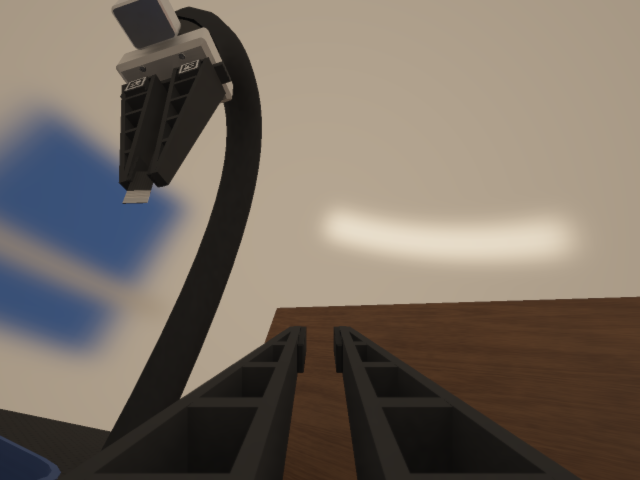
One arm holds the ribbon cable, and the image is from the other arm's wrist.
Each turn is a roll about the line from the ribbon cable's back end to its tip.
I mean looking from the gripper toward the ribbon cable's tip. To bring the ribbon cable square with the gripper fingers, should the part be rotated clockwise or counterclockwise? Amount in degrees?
18.4° clockwise
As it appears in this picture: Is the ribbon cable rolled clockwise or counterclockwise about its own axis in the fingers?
clockwise
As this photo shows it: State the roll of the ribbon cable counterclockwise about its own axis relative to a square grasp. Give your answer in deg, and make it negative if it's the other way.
-18.4
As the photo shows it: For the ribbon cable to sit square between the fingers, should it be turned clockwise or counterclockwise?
counterclockwise
